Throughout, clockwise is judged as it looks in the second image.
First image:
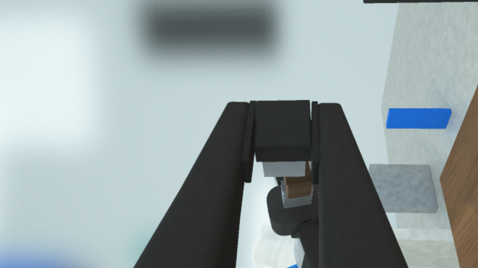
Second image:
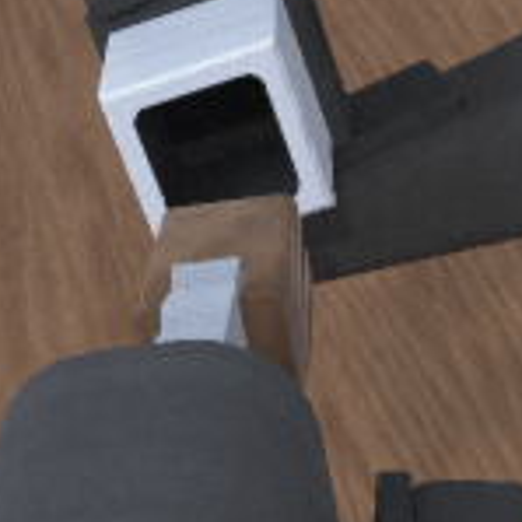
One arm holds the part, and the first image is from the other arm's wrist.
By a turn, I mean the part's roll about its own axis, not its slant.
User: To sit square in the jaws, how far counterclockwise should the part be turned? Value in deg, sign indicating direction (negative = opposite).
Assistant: -10.8
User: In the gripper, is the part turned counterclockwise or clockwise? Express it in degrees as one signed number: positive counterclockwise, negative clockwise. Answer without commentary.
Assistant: 10.8
